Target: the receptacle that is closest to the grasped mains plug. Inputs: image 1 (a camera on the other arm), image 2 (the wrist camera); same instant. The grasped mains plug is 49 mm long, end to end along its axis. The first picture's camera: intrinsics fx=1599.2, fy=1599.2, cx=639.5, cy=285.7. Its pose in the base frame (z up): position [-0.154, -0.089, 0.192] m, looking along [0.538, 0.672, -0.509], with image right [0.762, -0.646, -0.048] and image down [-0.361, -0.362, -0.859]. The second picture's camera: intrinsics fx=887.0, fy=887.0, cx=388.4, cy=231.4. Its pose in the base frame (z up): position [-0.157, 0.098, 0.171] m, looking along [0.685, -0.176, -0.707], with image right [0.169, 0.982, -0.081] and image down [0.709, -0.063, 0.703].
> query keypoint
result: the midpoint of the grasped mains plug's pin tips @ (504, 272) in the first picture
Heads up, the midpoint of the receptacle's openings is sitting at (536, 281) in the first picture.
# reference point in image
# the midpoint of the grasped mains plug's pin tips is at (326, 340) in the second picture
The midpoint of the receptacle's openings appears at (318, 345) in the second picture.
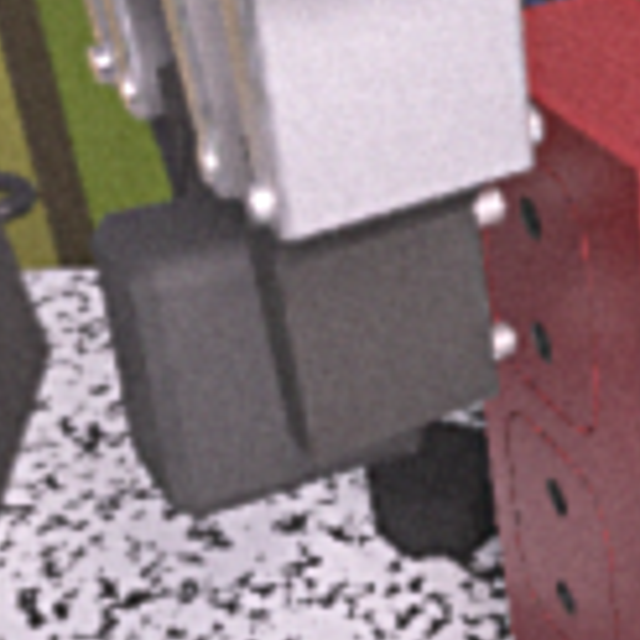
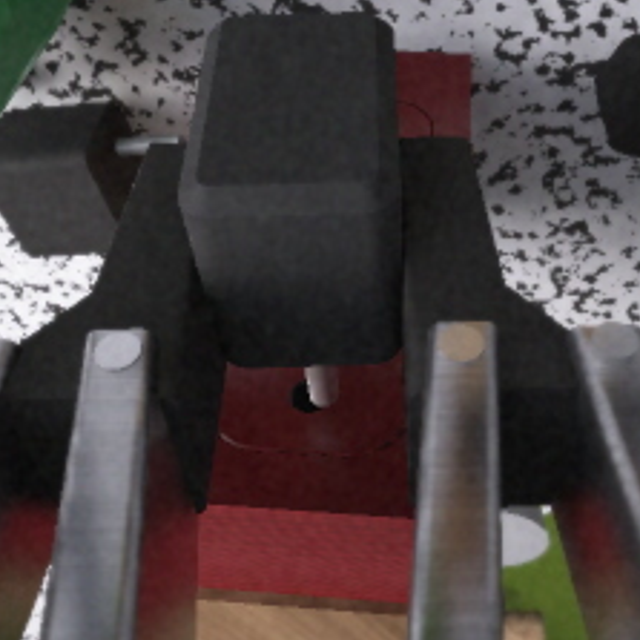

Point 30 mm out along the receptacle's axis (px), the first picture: (322, 353)
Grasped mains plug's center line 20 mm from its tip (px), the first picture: (361, 310)
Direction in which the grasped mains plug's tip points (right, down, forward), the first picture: [0.85, -0.24, 0.46]
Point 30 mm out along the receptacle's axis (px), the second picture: (303, 205)
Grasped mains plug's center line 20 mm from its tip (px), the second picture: (315, 256)
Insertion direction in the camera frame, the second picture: [0.01, 0.71, 0.70]
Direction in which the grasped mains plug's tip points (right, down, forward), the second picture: [0.02, 0.66, 0.75]
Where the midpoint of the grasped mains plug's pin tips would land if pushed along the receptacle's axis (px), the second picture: (327, 355)
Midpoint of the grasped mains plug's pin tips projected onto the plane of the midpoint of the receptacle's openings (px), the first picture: (529, 264)

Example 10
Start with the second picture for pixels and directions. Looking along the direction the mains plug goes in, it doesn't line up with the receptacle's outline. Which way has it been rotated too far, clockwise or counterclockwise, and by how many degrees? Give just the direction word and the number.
counterclockwise 6

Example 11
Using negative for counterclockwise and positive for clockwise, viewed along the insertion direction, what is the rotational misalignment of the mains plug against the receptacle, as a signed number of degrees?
-6°

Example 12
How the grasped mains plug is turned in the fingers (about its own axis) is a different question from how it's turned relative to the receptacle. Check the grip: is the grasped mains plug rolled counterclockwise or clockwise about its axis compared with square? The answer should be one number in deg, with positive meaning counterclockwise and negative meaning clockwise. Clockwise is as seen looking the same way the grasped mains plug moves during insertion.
0

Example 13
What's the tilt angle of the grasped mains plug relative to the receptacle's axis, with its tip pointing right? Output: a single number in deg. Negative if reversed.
1

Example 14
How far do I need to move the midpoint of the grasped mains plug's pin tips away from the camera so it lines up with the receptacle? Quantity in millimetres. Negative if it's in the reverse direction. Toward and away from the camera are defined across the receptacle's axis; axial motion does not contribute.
2

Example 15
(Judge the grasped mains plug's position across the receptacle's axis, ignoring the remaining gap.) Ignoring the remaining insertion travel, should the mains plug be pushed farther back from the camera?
Yes.

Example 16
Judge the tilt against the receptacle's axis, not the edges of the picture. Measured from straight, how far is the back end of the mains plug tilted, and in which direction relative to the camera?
4°, toward the camera

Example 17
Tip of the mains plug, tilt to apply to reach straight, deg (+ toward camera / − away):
4°
